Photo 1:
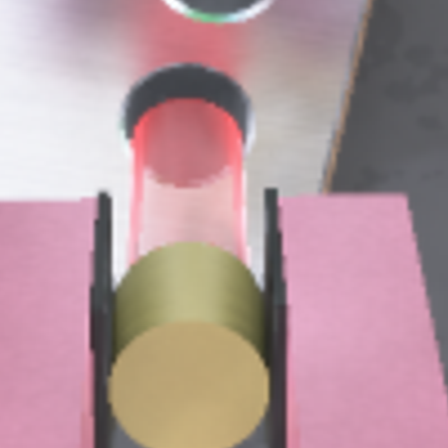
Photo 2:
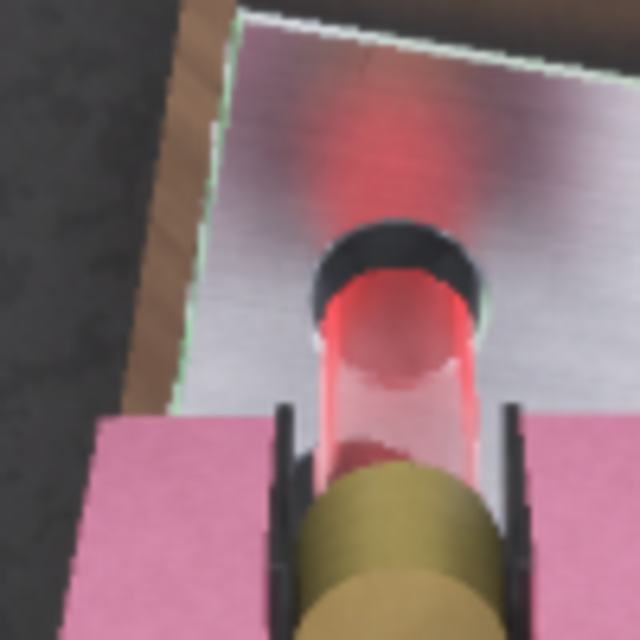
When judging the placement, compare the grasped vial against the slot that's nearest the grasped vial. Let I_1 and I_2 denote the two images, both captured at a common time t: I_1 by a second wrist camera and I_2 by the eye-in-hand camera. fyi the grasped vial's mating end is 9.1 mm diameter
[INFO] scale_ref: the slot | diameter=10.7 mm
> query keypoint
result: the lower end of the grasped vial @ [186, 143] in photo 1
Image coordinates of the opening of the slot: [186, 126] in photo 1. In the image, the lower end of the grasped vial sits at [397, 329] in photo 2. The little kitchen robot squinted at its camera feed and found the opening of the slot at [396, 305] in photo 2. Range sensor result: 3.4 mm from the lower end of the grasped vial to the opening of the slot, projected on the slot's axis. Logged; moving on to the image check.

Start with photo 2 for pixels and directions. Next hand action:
It's lined up and straight, so slide it straight in.

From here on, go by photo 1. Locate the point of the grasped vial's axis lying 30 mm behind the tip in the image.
[188, 319]

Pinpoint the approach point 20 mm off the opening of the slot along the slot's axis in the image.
[187, 234]

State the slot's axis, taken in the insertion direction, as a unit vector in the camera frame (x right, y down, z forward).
[-0.02, -0.47, 0.88]

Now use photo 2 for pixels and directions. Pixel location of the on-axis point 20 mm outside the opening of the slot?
[398, 450]

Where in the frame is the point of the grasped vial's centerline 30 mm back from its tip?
[399, 567]

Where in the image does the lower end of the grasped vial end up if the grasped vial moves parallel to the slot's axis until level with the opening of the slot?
[397, 306]

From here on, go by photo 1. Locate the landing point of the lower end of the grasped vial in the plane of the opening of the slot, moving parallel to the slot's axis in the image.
[186, 125]
